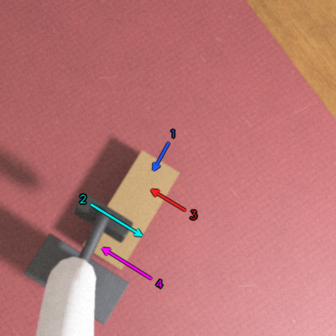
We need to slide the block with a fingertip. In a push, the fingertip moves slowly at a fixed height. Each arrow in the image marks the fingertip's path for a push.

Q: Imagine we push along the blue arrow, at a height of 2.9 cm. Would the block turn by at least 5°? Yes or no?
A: No
